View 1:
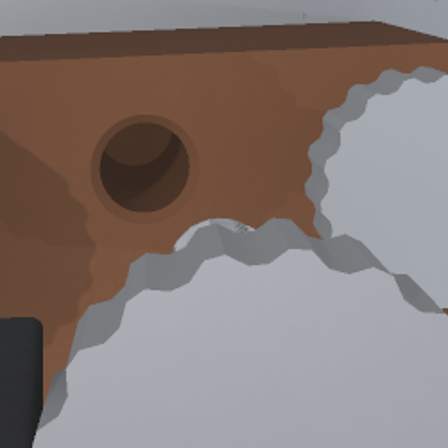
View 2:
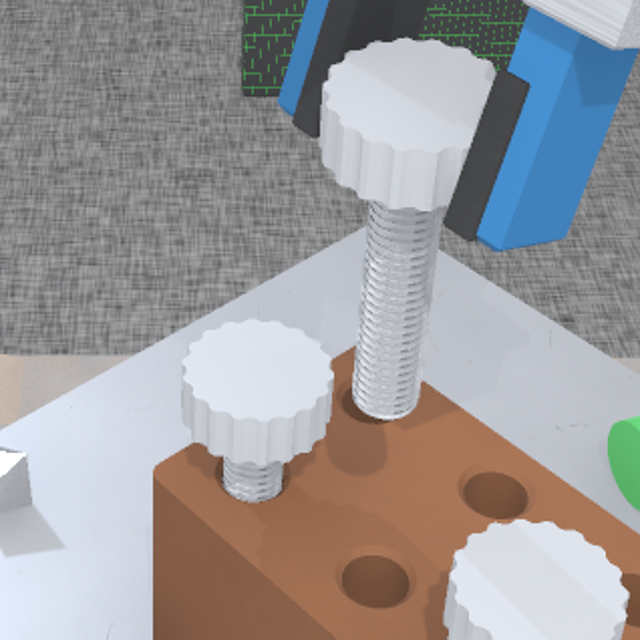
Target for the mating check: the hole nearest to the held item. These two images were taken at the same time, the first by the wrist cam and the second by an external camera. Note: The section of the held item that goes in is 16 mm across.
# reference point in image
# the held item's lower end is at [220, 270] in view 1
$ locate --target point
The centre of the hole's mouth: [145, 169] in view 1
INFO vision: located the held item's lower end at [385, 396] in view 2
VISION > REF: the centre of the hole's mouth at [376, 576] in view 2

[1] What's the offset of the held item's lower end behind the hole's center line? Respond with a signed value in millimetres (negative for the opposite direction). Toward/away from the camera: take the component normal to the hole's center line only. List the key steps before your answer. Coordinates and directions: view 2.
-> Leading end at [385, 396], hole at [376, 576]
Gap along the axis ≈ 50.7 mm
Pushed straight in, it lands at [369, 543]
Its miss has a component of 31.4 px away from the viewer
Scale that way ≈ 3.04 px/mm
Offset = 31.4 / 3.04 = 10.3 mm
Answer: 10.3
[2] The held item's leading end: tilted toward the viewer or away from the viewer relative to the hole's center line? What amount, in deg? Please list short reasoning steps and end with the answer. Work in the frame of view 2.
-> If it were straight, the held item would be seen about 47° from end-on
It's seen about 43° from end-on
Its rear end leans 47 - 43 = 4° toward the viewer, so its leading end points away from the viewer
Answer: Away, 4°
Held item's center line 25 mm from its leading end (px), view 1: [229, 310]
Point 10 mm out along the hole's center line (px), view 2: [379, 548]
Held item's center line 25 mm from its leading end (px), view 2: [393, 320]
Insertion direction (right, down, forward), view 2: [0.00, 0.82, 0.57]
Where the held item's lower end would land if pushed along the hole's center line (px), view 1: [191, 201]
